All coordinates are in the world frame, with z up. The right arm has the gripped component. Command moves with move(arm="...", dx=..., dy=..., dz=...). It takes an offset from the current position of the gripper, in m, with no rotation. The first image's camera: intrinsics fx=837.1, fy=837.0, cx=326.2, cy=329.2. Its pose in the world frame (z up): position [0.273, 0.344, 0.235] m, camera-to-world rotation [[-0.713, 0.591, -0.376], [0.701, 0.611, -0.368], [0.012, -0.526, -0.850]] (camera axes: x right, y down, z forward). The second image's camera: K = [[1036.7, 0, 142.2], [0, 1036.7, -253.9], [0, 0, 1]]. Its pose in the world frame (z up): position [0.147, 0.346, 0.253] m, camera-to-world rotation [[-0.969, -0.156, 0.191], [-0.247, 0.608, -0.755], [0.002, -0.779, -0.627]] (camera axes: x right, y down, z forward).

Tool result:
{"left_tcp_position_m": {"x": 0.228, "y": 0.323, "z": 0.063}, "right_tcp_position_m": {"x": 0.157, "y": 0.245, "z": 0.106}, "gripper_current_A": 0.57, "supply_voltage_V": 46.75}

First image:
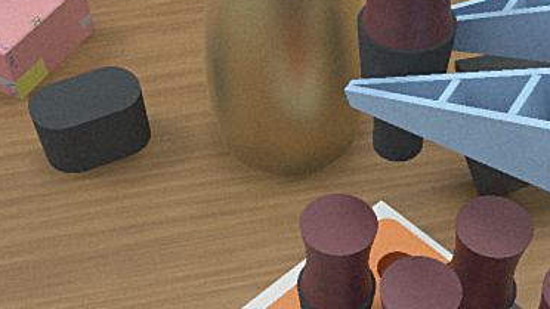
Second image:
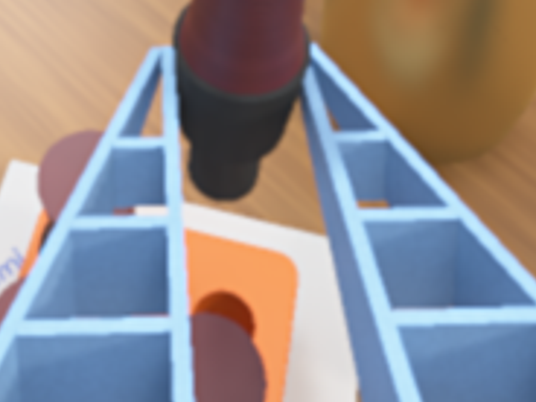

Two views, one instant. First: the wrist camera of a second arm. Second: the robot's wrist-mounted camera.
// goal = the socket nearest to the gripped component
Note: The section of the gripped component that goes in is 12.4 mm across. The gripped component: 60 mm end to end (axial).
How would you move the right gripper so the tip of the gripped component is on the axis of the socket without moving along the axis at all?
move(arm="right", dx=-0.003, dy=0.003, dz=0.000)

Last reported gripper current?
0.57 A

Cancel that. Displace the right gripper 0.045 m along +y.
move(arm="right", dx=0.000, dy=0.045, dz=0.000)
